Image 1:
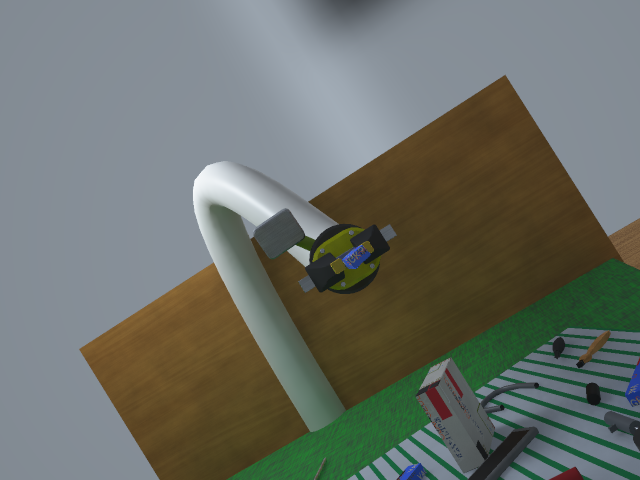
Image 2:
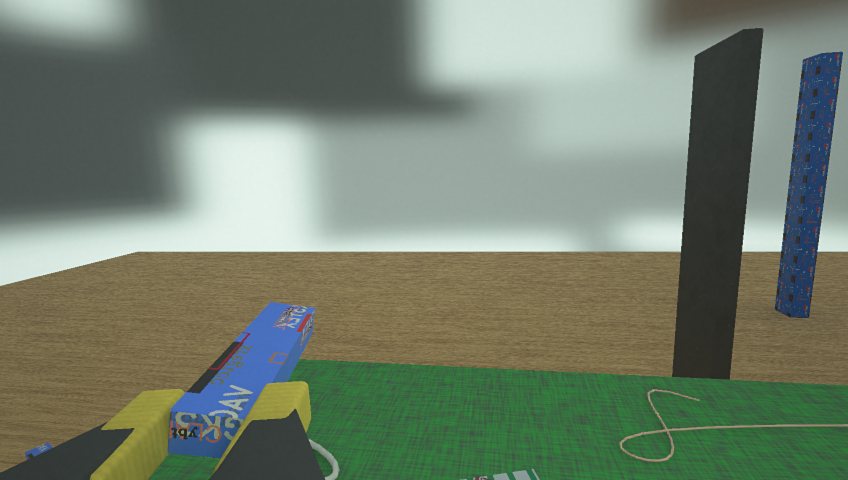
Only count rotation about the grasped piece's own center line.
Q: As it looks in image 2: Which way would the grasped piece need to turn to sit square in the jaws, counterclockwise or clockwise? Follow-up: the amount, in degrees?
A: 11.3 deg counterclockwise
